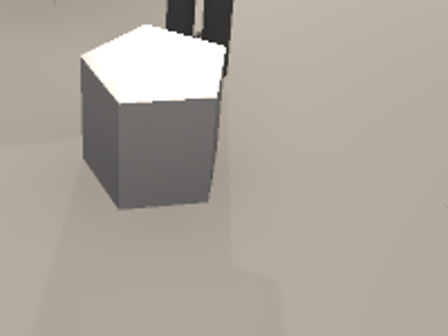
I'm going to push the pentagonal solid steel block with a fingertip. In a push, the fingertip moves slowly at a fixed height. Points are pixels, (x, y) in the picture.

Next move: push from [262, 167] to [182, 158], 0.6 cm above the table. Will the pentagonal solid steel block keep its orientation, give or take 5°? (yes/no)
yes
